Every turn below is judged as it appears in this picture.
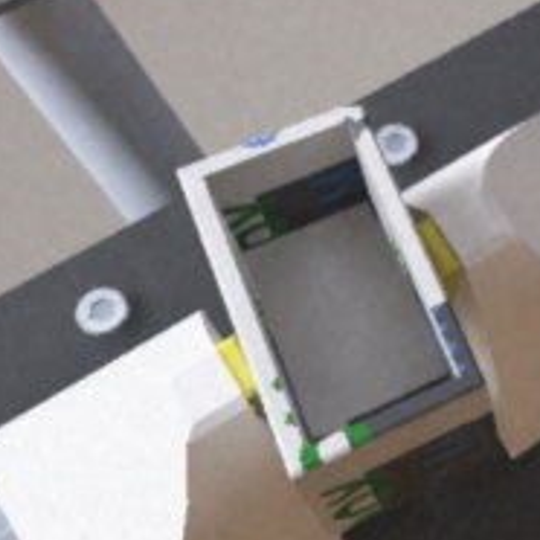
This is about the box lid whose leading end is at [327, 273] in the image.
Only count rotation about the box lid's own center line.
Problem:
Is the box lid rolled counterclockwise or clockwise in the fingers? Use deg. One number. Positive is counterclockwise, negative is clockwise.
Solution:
-9
